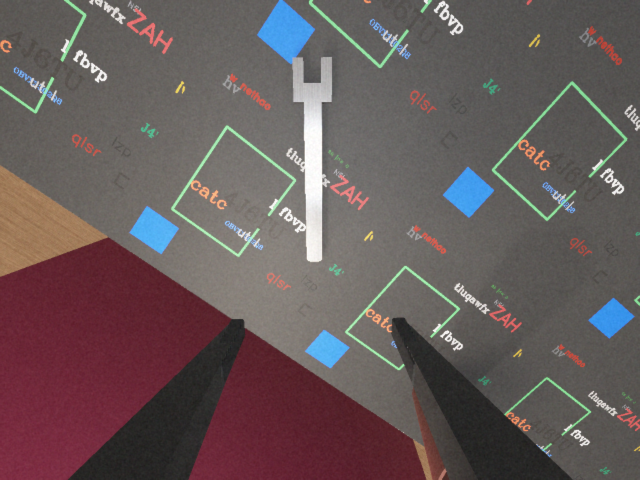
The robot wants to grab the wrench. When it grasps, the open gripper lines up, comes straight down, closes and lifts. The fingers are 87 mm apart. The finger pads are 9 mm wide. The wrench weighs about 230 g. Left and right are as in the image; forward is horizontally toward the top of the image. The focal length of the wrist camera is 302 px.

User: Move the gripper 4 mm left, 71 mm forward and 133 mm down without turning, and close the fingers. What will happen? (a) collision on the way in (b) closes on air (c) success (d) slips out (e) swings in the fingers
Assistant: c

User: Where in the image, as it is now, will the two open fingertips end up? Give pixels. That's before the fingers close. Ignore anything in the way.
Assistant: [268, 186] and [359, 186]

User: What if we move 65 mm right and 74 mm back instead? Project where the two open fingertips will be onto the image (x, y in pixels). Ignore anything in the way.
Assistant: [351, 427] and [483, 426]

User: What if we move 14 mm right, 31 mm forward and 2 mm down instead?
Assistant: [266, 276] and [418, 275]
